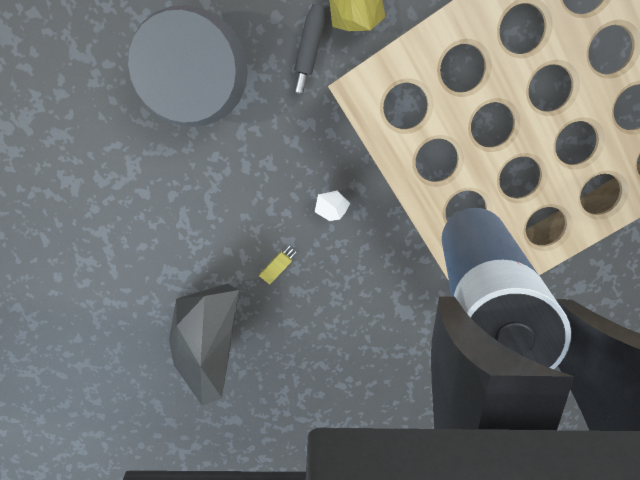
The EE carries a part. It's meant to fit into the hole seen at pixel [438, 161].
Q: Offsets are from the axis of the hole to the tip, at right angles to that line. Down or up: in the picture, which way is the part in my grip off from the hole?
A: down

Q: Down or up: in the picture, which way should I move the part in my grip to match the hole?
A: up

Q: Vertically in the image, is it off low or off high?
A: Low

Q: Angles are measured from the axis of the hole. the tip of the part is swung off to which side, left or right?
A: right

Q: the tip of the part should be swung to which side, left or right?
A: left

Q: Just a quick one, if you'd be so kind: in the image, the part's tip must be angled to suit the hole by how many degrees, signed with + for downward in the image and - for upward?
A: -2°

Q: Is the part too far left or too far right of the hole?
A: left
